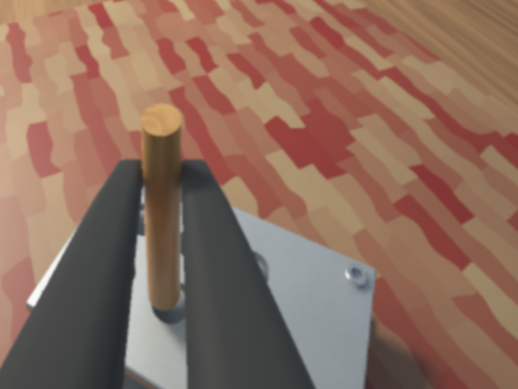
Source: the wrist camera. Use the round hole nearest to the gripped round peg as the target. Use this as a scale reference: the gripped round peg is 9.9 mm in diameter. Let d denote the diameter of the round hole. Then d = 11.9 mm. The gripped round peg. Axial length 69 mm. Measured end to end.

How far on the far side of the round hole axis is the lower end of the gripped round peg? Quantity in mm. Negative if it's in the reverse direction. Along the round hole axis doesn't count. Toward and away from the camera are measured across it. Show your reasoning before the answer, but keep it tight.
Tip at x=164, y=291, round hole at x=170, y=300
Gap along the axis ≈ 2.4 mm
Pushed straight in, it lands at x=164, y=296
Its miss has a component of 4.7 px to the far side
Scale that way ≈ 3.77 px/mm
Offset = 4.7 / 3.77 = 1.2 mm
So: 1.2

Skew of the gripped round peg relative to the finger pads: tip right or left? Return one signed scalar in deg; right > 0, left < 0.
0

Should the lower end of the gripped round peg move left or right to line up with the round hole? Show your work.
Tip at x=164, y=291, round hole at x=170, y=300
Gap along the axis ≈ 2.4 mm
Pushed straight in, it lands at x=164, y=296
Its miss has a component of 6.7 px left
Scale that way ≈ 3.35 px/mm
Offset = 6.7 / 3.35 = 2.0 mm
So: Right
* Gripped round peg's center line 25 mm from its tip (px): x=163, y=236
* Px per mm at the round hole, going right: 3.4
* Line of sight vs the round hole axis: 28 degrees
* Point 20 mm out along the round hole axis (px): x=170, y=257
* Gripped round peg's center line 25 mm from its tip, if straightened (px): x=162, y=236
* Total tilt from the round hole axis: 0 degrees
